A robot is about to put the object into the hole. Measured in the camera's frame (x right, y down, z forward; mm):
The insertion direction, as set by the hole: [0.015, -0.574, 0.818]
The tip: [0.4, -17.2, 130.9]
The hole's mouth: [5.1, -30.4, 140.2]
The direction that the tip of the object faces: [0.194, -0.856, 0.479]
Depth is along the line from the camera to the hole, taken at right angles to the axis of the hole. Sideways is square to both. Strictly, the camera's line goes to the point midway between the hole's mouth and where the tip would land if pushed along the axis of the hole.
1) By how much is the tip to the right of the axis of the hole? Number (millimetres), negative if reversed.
-4.6

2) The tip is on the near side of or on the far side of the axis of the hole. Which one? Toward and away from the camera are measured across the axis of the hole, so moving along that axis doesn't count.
Far side

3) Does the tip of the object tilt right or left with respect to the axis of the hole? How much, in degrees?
Right, 11 degrees

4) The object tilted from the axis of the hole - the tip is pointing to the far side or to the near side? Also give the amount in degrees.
Near side, 26 degrees
